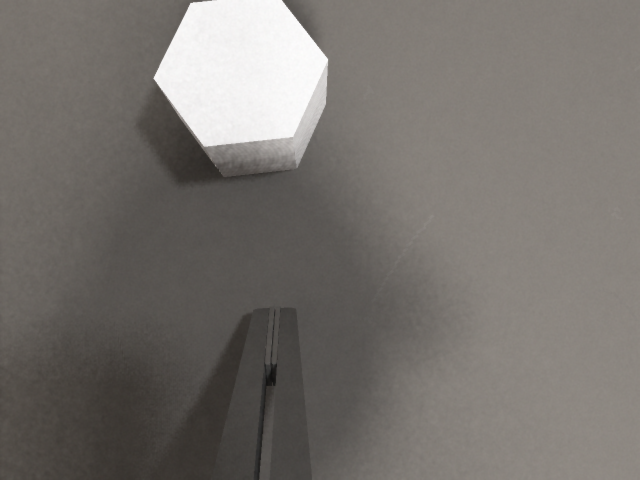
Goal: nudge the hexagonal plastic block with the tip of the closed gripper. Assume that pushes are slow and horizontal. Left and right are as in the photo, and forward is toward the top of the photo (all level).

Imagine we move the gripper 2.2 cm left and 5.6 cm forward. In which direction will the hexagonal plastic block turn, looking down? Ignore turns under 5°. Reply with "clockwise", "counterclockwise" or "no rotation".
clockwise

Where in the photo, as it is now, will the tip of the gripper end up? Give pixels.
(197, 105)

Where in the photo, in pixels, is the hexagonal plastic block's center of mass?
(248, 92)
